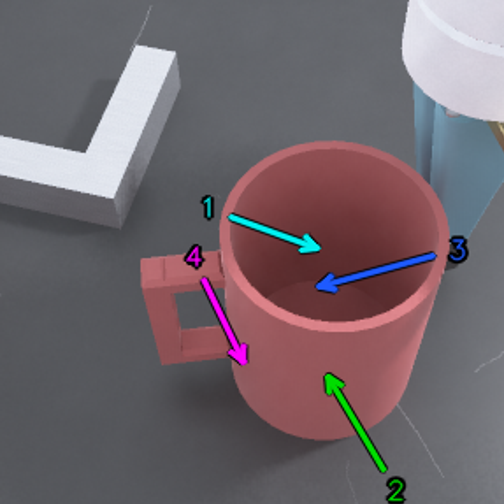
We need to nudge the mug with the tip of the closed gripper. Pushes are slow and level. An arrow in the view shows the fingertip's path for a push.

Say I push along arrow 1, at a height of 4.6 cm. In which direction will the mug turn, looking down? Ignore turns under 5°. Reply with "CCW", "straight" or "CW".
CW
